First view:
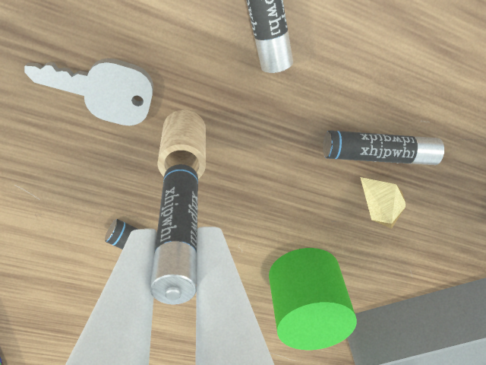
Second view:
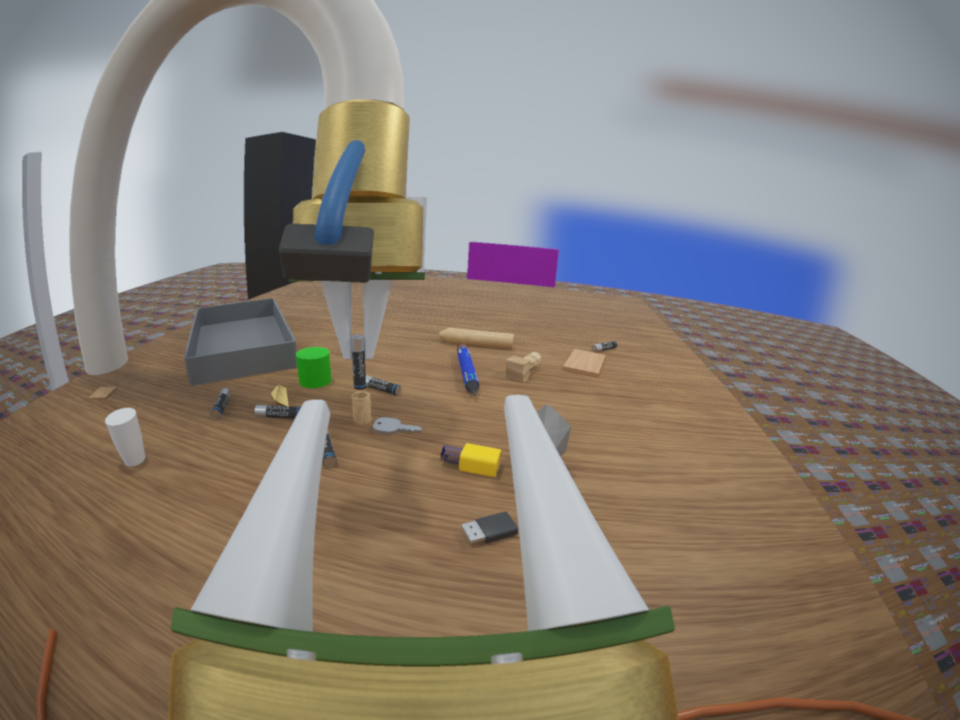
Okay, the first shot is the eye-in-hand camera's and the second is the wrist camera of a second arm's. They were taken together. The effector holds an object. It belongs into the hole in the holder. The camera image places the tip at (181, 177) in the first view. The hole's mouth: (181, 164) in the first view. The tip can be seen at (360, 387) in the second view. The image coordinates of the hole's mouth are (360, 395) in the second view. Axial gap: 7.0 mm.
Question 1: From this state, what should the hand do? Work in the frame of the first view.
It's lined up and straight, so slide it straight in.
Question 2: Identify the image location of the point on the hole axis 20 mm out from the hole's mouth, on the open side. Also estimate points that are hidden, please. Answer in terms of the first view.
(178, 204)
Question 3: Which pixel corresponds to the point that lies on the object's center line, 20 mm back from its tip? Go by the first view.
(178, 220)
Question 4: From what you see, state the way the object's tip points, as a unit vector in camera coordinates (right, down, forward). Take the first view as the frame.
[-0.08, -0.61, 0.79]
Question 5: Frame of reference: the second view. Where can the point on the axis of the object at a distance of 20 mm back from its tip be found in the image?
(358, 365)
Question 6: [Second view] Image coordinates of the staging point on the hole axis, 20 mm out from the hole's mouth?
(359, 373)
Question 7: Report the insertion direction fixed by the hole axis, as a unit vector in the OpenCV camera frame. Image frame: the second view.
[-0.06, 0.93, 0.36]
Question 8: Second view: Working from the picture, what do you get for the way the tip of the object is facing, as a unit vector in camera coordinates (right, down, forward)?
[-0.06, 0.93, 0.36]
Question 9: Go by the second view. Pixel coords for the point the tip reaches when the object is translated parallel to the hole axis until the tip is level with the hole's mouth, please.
(360, 395)
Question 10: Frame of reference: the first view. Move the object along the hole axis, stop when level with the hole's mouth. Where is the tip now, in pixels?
(182, 164)
